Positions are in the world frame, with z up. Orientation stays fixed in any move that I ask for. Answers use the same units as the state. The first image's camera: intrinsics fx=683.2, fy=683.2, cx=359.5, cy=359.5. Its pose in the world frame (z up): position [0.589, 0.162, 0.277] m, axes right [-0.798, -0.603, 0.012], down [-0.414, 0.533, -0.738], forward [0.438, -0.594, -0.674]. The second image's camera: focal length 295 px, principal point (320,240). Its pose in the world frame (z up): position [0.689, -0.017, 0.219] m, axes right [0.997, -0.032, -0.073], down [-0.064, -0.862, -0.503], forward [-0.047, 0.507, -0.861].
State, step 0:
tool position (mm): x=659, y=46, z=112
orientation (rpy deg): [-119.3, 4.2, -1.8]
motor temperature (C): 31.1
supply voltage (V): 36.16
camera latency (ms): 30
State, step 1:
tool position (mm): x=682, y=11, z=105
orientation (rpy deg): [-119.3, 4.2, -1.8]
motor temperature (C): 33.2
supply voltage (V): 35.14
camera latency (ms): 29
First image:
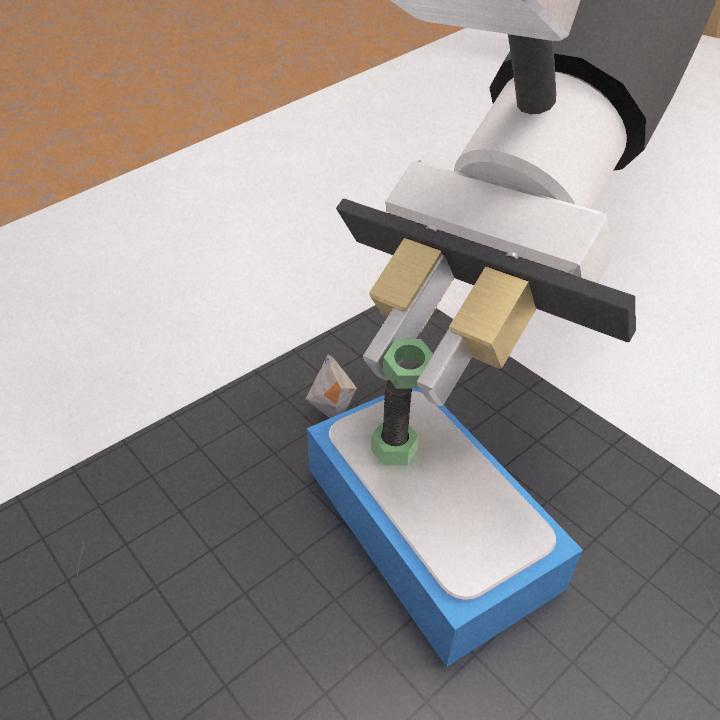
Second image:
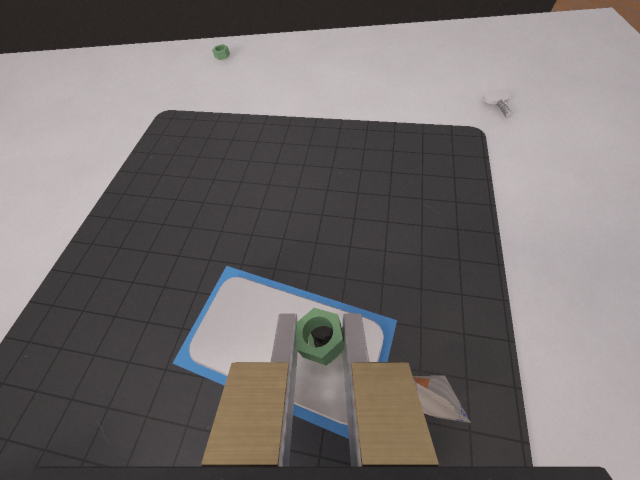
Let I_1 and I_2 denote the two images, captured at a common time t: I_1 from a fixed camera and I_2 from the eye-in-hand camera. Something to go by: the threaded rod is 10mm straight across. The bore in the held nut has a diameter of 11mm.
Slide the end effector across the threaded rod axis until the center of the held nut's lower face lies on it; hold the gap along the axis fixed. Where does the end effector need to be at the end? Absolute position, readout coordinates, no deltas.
x=682, y=17, z=105
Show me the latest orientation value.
[-119.3, 4.2, -1.8]
